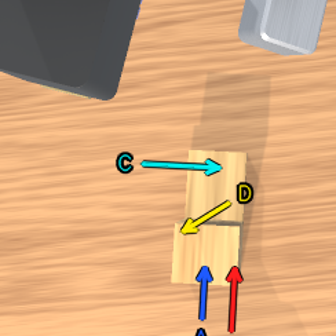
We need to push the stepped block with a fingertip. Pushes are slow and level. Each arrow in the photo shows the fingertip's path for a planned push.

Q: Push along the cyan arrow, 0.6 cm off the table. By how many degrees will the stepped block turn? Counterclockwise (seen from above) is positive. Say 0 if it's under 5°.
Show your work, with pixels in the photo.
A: The push goes from (143, 163) to (218, 167).
In the photo, it goes mostly right.
The center of mass is at (211, 236).
The push's line passes above the center of mass.
Pushing right, above the center of mass, turns it clockwise.
Answer: -30
